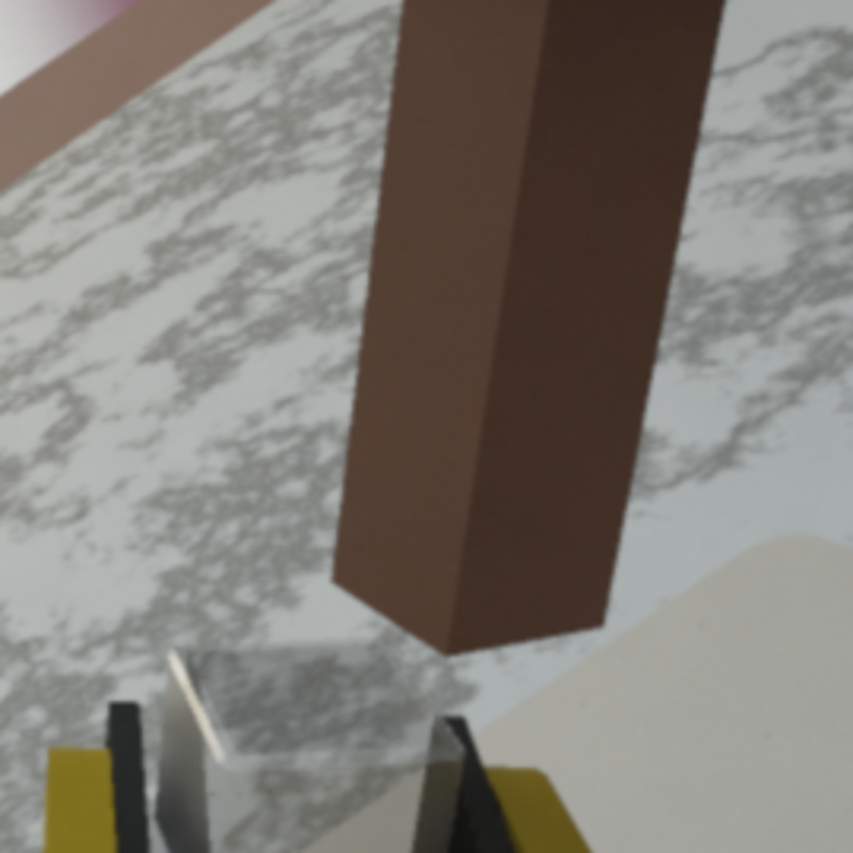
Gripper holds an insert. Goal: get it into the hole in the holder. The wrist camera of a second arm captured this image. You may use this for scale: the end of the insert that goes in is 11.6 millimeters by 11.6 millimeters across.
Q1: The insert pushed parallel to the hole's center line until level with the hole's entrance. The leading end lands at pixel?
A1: (444, 717)

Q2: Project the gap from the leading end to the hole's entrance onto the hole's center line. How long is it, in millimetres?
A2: 8.0 mm

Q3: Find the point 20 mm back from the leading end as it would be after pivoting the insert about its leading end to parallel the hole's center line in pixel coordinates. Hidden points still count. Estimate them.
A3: (518, 285)

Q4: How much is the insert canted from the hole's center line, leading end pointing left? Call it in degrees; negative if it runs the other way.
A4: 0

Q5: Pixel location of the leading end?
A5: (464, 604)

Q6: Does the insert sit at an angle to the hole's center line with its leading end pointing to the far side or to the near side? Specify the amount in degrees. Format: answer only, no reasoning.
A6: 3° to the near side

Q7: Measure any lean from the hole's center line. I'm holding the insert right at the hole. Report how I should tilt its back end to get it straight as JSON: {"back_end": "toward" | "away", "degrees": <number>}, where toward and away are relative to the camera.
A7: {"back_end": "toward", "degrees": 3}

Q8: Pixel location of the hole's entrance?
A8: (311, 696)

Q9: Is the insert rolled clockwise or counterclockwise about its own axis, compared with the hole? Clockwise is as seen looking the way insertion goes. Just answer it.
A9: counterclockwise

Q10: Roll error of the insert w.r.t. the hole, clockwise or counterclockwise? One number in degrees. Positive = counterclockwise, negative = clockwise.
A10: 16

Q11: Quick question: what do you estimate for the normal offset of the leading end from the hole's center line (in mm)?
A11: 8.4
